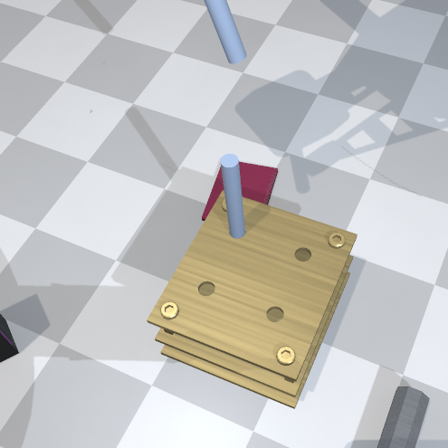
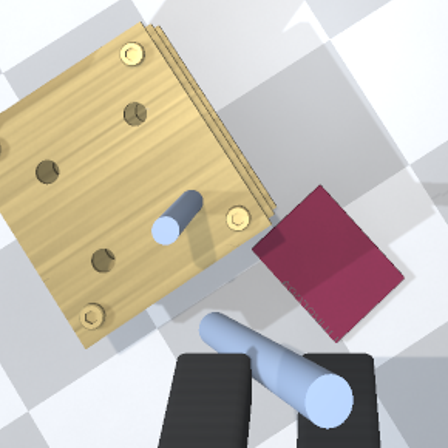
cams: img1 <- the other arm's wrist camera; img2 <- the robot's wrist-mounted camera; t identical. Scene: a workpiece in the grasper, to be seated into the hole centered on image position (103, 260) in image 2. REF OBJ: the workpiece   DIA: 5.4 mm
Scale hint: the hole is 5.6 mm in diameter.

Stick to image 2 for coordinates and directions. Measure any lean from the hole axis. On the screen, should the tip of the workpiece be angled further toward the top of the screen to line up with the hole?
Yes

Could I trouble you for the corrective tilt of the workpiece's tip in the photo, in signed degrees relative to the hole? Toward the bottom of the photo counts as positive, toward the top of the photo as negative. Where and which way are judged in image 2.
-8°

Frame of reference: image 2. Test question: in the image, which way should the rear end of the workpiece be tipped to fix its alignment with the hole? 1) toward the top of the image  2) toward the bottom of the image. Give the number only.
2

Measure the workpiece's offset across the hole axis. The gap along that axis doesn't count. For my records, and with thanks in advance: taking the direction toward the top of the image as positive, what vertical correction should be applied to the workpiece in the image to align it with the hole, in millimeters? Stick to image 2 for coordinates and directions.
-1.3 mm

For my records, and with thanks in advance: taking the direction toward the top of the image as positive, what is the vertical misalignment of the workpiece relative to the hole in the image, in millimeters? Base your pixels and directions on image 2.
+1.3 mm

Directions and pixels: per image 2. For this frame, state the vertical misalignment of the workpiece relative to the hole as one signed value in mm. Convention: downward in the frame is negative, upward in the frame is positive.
+1.3 mm

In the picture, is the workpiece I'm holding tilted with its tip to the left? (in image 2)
Yes

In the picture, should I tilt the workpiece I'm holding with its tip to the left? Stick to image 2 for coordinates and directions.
No

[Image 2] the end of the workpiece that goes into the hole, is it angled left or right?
left

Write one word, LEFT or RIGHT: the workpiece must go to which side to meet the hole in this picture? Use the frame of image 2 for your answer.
LEFT

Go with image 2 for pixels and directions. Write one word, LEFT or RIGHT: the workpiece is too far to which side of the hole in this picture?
RIGHT

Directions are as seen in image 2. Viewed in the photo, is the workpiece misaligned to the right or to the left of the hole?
Right
